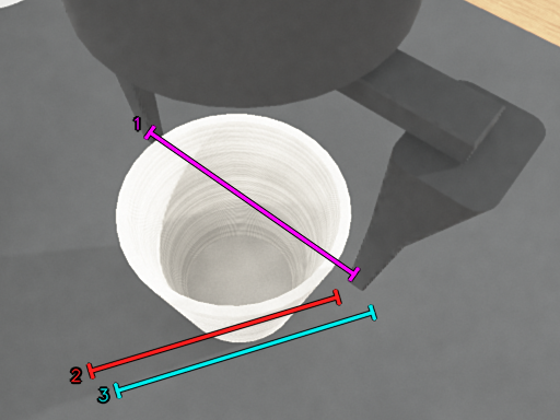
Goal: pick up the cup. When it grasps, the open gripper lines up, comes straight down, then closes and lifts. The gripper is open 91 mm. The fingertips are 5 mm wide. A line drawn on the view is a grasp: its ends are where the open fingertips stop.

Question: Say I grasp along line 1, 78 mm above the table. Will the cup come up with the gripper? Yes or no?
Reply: No
